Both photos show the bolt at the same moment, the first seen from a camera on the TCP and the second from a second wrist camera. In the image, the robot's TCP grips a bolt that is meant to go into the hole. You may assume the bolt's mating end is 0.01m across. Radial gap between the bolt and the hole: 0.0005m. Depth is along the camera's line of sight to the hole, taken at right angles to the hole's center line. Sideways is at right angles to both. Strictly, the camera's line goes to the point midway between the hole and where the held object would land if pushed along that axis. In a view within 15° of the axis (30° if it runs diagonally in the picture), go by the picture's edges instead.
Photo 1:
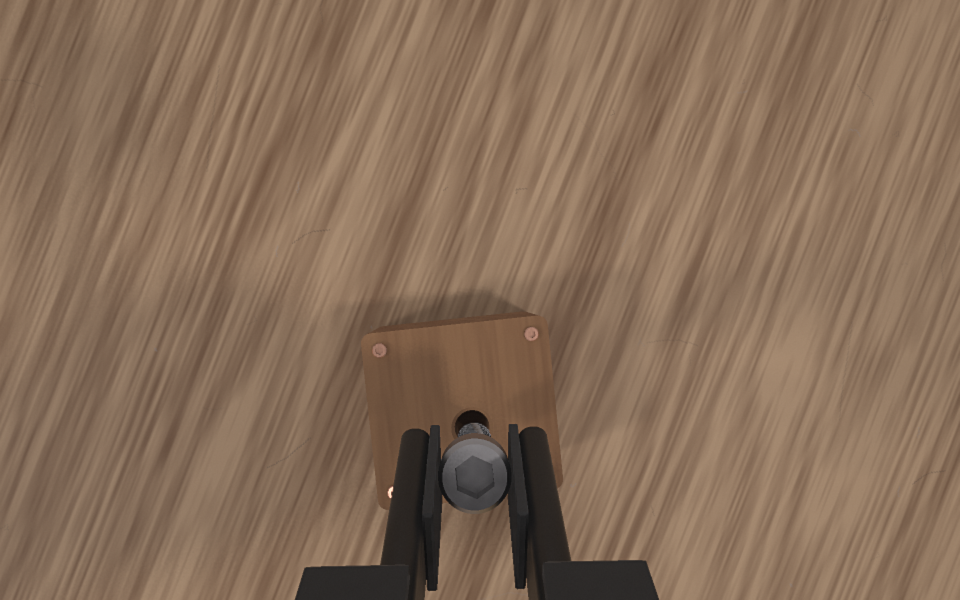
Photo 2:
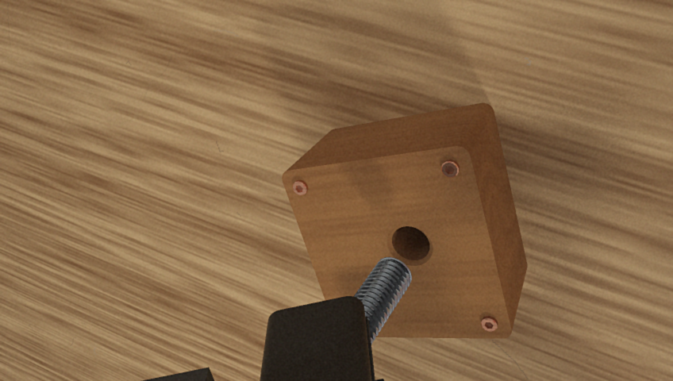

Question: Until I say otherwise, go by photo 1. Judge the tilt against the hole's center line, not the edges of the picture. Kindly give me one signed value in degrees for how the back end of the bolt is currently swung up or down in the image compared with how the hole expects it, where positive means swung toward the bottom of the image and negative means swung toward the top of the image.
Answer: -5.6°
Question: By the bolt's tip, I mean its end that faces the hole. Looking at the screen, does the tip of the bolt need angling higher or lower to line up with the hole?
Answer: Higher
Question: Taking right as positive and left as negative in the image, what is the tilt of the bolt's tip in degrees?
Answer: 2.6°
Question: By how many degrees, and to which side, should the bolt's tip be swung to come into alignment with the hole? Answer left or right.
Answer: 2.6 degrees, left
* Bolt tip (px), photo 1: [474, 439]
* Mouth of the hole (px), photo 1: [472, 428]
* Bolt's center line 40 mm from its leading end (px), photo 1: [474, 470]
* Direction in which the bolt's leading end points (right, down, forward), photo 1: [-0.01, 0.08, 1.00]
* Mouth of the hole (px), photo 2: [409, 245]
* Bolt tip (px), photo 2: [394, 271]
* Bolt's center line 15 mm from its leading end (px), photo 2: [370, 308]
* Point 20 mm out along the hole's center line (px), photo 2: [386, 286]
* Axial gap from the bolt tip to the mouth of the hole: 13.2 mm
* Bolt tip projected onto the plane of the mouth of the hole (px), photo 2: [409, 245]
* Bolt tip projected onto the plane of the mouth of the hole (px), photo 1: [472, 428]
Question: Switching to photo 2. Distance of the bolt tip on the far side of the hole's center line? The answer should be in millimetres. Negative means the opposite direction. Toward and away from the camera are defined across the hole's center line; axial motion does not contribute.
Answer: 0.0
